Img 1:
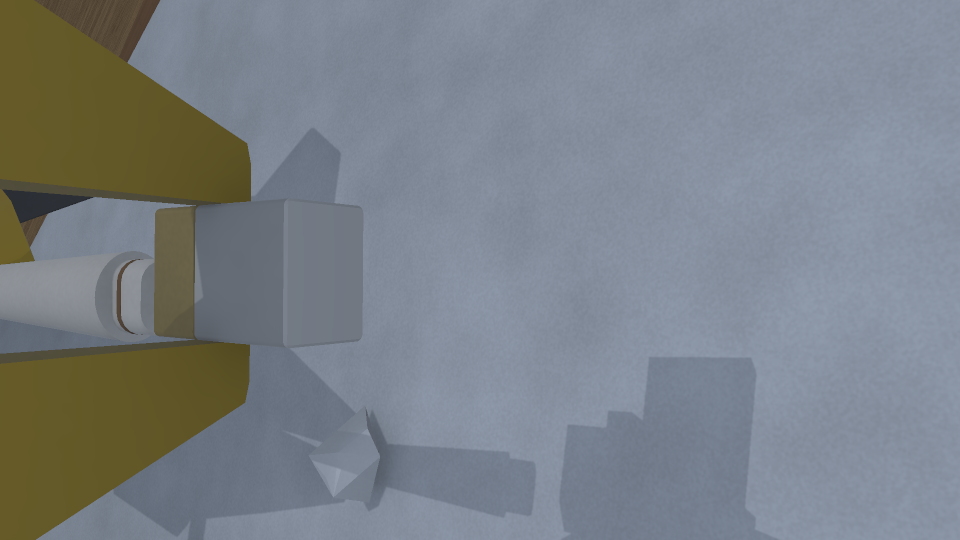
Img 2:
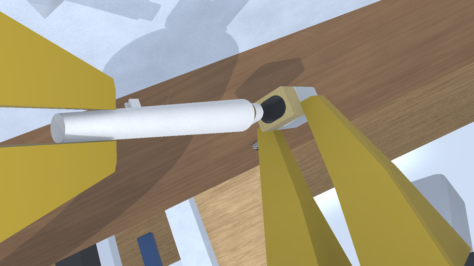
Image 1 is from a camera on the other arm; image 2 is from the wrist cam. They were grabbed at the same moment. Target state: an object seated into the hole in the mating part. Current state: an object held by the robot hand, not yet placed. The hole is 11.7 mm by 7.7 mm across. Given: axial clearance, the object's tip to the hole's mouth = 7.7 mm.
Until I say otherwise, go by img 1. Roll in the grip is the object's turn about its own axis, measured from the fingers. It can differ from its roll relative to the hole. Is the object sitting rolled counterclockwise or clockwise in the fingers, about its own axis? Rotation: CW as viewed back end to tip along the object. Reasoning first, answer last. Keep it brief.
Across its tip, its midline runs from (161, 333) to (162, 261)
Square in the fingers, that would run from (175, 329) to (148, 264)
So it's rolled about 24° counterclockwise
=> Counterclockwise
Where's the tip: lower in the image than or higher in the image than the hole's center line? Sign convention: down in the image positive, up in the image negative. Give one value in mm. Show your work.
Tip at (162, 297), hole at (197, 272)
Gap along the axis ≈ 7.7 mm
Pushed straight in, it lands at (196, 299)
Its miss has a component of 26.4 px down in the image
Scale that way ≈ 7.74 px/mm
Offset = 26.4 / 7.74 = 3.4 mm
=> 3.4
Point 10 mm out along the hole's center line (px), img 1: (153, 272)
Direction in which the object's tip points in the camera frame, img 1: [0.82, 0.00, -0.57]
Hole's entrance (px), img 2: (271, 109)
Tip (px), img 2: (252, 114)
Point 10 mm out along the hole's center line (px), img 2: (255, 110)
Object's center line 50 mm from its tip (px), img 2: (134, 123)
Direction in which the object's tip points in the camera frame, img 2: [0.65, -0.08, 0.76]
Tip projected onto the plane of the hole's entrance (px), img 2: (265, 113)
